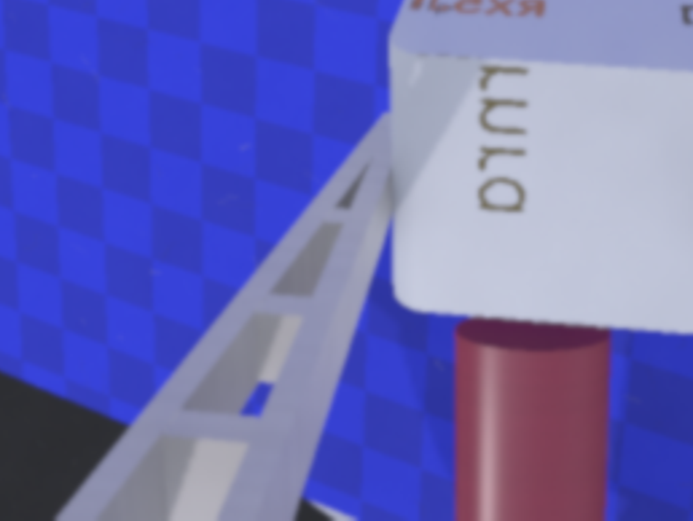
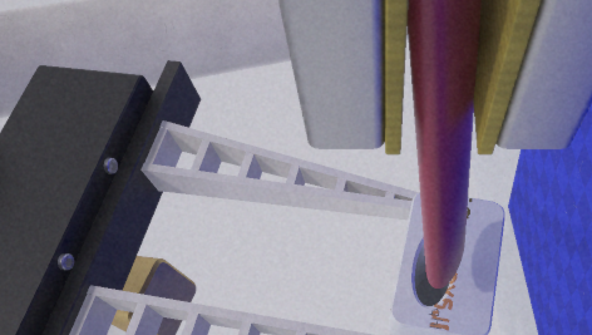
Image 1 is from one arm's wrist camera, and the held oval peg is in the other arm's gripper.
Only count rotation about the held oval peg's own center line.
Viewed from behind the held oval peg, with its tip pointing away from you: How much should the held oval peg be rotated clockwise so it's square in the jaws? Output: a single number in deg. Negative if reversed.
-14.9

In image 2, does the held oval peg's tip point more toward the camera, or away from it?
away

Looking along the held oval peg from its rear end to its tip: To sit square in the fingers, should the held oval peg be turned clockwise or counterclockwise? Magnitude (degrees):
counterclockwise, 14.9°

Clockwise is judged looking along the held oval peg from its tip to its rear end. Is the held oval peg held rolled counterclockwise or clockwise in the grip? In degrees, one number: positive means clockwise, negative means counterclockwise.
-14.9
